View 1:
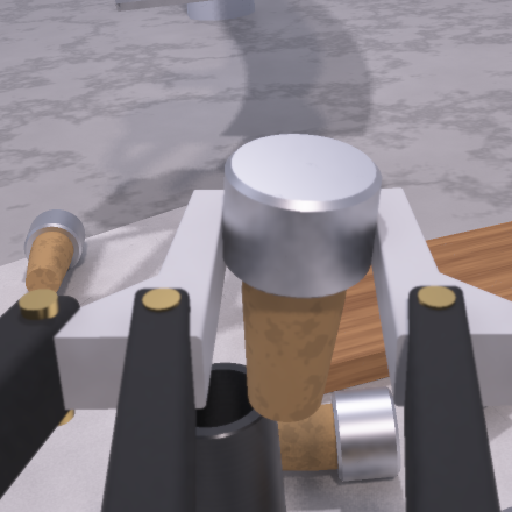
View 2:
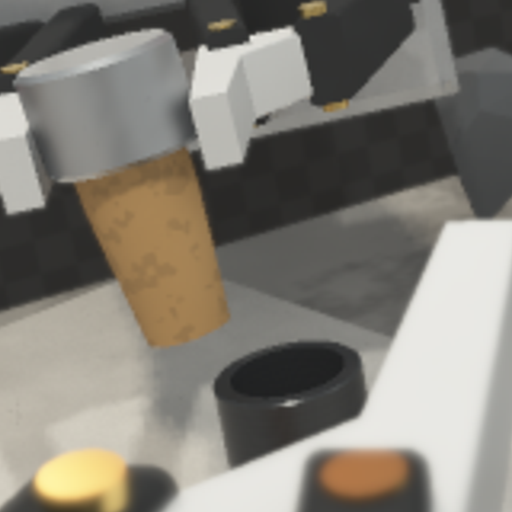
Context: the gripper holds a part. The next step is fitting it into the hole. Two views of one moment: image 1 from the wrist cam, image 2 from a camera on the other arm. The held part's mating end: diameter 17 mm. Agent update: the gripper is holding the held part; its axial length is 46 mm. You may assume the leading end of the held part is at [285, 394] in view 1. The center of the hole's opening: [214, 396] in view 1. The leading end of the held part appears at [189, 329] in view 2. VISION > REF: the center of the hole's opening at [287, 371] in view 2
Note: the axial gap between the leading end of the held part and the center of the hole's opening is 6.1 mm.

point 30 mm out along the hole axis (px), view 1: [196, 255]
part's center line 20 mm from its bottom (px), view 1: [292, 302]
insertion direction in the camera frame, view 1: [0.07, 0.93, 0.36]
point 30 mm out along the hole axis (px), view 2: [254, 190]
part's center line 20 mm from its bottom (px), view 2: [147, 210]
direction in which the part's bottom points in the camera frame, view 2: [0.25, 0.93, 0.26]
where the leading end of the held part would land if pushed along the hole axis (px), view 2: [196, 364]
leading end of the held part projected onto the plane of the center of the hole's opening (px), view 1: [287, 423]

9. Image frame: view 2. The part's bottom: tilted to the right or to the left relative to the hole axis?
right

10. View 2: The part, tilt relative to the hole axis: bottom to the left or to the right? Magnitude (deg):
8 degrees right

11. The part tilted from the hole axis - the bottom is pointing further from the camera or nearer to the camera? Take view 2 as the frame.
nearer

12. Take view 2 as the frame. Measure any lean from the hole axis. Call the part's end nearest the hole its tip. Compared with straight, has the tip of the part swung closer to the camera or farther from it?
closer

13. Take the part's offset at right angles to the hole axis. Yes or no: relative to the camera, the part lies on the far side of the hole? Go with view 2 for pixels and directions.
Yes

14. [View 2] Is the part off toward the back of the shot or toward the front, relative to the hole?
Toward the back

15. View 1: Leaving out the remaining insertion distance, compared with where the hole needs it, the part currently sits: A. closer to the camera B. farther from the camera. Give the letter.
A
